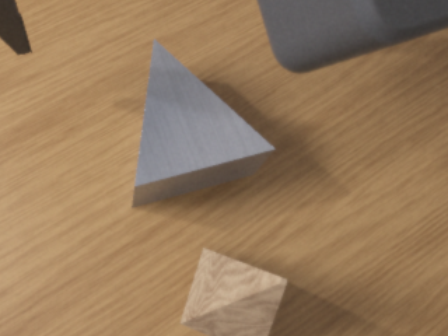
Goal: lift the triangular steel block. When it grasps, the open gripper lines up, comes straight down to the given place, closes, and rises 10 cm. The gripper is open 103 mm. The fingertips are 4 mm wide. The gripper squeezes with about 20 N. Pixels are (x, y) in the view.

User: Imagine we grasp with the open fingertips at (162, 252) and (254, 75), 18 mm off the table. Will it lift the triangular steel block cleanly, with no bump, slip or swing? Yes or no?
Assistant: No
